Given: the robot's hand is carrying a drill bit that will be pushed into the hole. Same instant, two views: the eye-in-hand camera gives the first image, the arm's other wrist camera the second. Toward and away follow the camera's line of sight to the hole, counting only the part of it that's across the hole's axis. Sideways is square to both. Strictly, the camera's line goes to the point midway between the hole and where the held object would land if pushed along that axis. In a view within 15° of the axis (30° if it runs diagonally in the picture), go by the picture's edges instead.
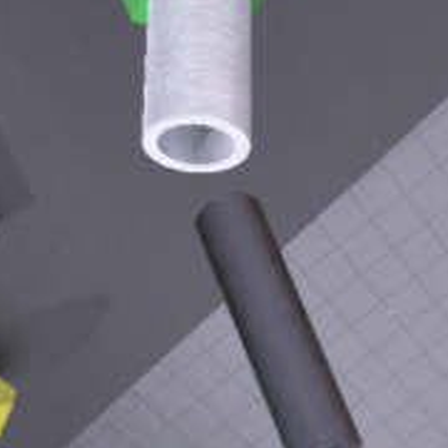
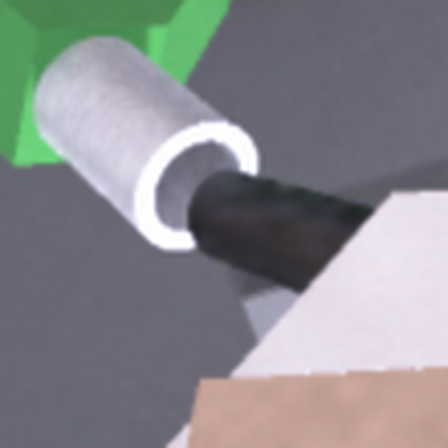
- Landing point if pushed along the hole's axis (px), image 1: (226, 133)
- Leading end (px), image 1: (225, 209)
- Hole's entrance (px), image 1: (196, 145)

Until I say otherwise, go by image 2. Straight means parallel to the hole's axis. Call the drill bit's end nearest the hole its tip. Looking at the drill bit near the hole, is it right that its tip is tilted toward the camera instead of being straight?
No
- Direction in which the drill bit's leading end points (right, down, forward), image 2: [-0.54, -0.01, 0.84]
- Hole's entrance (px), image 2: (197, 186)
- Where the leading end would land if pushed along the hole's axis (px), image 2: (167, 163)
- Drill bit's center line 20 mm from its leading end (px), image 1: (282, 348)
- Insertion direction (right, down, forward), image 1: [-0.03, -0.95, 0.31]
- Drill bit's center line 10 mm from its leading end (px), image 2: (273, 230)
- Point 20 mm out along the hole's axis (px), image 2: (308, 282)
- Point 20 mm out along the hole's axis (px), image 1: (193, 286)
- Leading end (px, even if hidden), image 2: (225, 213)
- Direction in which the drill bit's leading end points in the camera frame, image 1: [-0.38, -0.88, 0.30]

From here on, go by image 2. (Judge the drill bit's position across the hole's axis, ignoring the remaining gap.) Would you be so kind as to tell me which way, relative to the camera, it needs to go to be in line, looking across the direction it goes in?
Away from the camera

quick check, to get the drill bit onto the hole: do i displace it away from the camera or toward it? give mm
away from the camera, 5.0 mm

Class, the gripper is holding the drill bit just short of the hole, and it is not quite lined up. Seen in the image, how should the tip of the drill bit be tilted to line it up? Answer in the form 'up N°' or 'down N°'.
up 9°

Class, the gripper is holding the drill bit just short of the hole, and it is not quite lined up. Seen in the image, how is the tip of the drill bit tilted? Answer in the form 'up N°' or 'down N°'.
down 9°
